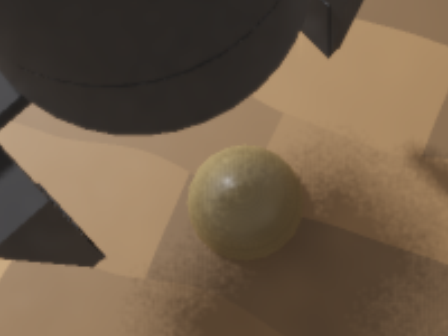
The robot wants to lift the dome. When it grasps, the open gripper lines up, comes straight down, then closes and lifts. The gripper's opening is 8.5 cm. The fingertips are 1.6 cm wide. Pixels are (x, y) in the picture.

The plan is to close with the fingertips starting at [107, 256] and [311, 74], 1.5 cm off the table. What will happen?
It slips out as the fingers close.
